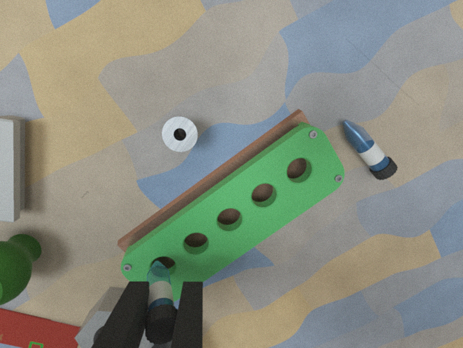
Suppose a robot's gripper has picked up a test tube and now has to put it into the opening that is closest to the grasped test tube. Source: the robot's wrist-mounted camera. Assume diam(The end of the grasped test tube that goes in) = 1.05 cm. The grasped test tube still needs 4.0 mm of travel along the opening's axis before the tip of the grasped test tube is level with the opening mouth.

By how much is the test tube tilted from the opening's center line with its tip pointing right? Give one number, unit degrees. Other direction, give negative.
-9
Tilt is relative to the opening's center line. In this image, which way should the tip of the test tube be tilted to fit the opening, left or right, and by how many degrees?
Right, 9 degrees
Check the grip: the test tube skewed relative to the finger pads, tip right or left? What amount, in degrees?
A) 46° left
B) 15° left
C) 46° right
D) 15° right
B
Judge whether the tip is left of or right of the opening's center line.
left
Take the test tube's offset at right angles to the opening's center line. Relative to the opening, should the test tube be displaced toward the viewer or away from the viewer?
Away from the viewer
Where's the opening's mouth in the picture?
(163, 267)
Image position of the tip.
(156, 262)
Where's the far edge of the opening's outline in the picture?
(161, 278)
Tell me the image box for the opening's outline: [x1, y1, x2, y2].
[150, 257, 176, 278]
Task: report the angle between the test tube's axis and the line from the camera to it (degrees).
37
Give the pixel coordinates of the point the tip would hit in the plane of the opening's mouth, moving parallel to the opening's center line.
(157, 258)
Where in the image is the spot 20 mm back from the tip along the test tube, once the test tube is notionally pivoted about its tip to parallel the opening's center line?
(152, 291)
